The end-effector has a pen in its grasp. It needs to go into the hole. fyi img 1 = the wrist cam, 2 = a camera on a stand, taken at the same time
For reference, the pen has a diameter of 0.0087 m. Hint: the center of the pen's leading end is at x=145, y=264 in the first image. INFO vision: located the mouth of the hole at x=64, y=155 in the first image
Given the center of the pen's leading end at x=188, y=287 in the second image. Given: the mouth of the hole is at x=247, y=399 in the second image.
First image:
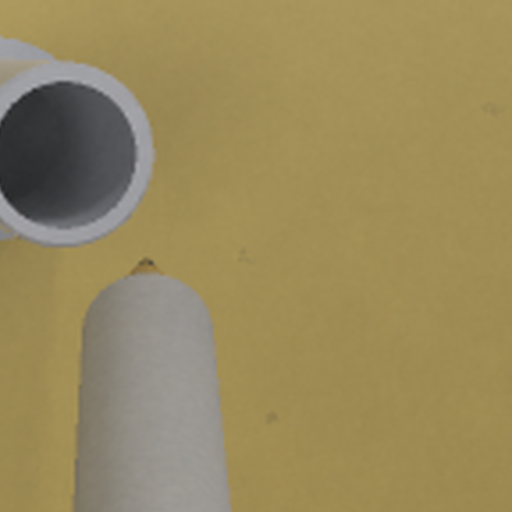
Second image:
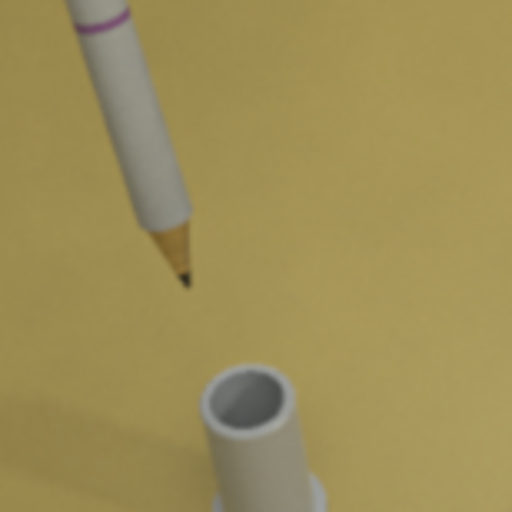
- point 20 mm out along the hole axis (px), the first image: x=123, y=169
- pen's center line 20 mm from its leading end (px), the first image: x=148, y=374
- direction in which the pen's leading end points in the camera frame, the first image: [-0.02, -0.35, 0.94]
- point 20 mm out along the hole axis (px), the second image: x=231, y=323
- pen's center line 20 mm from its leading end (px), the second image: x=153, y=180
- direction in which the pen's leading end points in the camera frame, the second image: [0.19, 0.85, 0.49]
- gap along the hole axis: 27 mm
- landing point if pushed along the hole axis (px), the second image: x=211, y=390
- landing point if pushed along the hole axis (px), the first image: x=63, y=232
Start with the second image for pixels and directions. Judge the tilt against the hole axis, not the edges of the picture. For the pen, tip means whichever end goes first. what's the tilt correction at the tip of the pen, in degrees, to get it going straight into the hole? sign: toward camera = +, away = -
-20°
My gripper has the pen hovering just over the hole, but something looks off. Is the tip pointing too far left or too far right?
Too far right.
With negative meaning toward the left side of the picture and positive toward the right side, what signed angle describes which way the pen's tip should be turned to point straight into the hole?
-5°
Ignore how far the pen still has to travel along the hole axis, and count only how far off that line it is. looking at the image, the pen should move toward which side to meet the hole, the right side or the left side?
the right side
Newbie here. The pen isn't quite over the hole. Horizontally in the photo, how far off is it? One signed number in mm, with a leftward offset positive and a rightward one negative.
+5 mm
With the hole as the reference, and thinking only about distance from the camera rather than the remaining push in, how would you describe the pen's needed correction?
Closer to the camera
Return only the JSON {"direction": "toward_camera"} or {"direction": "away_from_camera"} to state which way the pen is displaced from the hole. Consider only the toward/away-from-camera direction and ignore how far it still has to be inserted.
{"direction": "away_from_camera"}
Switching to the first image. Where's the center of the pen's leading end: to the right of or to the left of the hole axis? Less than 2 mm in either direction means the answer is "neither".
neither
